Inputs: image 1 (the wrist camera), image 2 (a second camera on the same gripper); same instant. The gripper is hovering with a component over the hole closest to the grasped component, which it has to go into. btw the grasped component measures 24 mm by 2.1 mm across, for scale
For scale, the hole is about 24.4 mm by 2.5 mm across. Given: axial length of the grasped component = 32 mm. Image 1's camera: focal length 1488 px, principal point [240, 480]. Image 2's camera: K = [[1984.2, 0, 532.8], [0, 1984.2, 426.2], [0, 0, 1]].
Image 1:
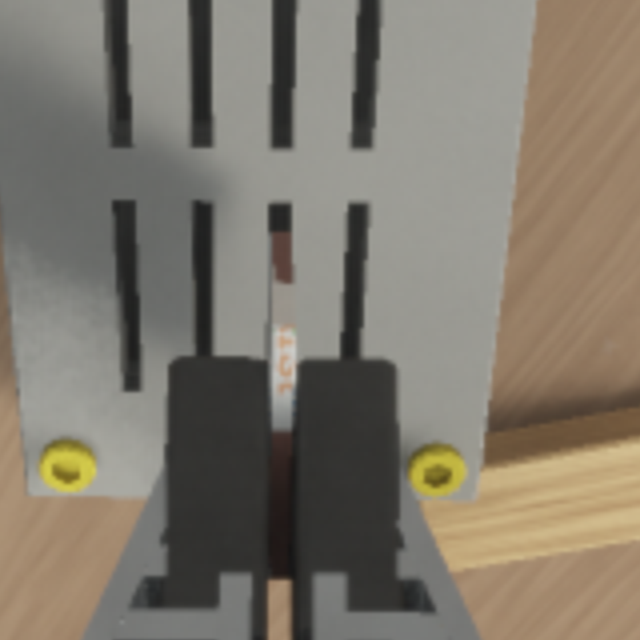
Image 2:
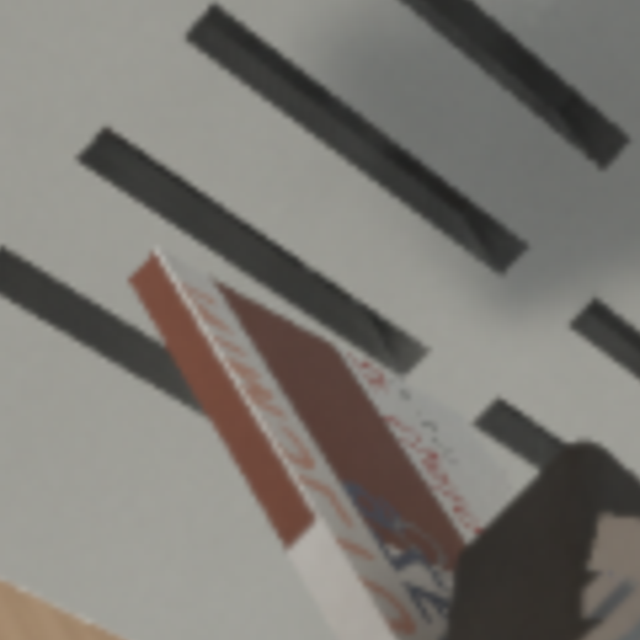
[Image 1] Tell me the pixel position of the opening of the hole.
[278, 302]

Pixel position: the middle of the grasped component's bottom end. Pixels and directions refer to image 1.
[279, 342]

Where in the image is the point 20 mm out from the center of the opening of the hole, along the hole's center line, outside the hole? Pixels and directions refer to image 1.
[279, 398]

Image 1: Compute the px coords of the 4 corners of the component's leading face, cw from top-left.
[271, 232], [291, 232], [286, 446], [267, 446]

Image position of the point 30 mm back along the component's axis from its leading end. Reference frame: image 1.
[281, 450]

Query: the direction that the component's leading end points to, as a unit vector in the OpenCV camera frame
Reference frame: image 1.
[0.02, -0.40, 0.92]

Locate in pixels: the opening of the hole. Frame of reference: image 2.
[265, 261]

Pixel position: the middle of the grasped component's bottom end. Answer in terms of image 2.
[308, 350]

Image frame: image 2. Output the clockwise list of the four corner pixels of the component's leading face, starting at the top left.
[155, 244], [459, 411], [434, 437], [126, 277]

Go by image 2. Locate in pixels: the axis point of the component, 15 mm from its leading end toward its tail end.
[438, 550]

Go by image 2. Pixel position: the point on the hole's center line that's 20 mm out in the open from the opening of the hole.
[368, 476]

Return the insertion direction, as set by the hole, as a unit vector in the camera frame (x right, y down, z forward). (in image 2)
[-0.34, -0.57, 0.75]

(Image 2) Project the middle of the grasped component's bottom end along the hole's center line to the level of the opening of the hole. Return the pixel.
[265, 262]

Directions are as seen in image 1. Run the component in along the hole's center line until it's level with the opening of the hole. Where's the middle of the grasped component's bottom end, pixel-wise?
[278, 301]

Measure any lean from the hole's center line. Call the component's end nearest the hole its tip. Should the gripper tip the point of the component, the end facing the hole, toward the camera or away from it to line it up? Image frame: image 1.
Toward the camera

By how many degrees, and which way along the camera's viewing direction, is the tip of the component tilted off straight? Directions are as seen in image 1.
12.0° away from the camera

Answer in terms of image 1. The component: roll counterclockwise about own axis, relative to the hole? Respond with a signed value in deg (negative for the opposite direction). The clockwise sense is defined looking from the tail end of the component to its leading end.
0.0

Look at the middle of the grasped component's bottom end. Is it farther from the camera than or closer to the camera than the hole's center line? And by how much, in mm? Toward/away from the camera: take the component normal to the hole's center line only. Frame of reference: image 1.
0.0 mm

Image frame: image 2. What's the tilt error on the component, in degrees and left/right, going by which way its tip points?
5.5° left

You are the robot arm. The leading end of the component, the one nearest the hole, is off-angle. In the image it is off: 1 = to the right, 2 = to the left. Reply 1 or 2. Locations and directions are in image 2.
2
